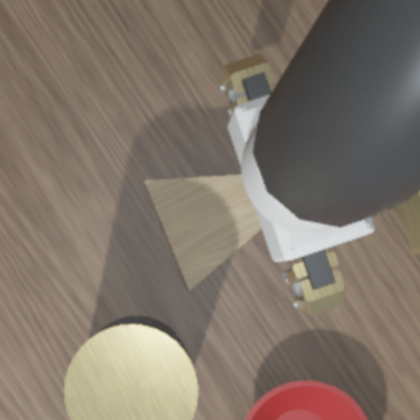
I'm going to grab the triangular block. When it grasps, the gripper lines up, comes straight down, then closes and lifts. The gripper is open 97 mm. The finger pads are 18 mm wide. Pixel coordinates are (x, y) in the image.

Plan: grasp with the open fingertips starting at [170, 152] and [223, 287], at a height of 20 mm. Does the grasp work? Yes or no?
Yes
